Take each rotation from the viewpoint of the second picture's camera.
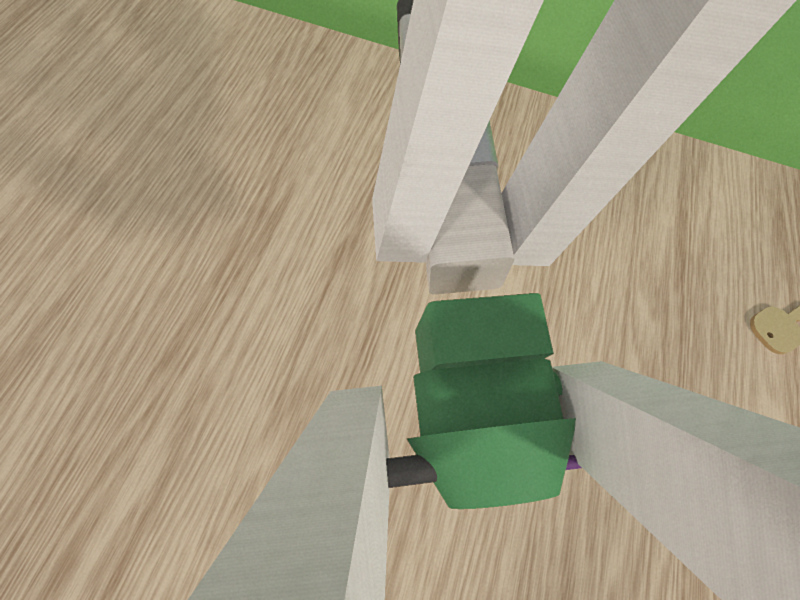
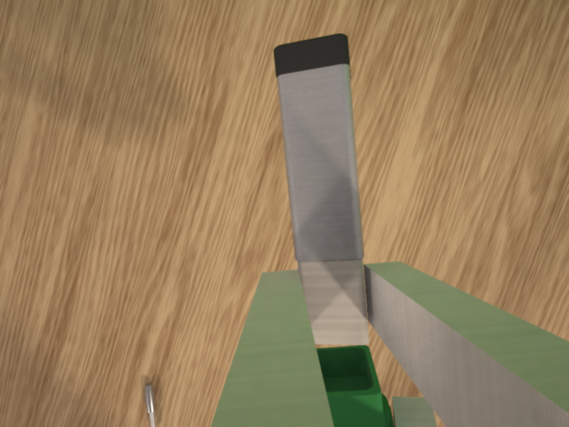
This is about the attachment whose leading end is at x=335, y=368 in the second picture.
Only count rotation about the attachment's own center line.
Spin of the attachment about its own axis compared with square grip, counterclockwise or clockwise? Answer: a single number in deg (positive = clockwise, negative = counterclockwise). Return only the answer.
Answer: -7
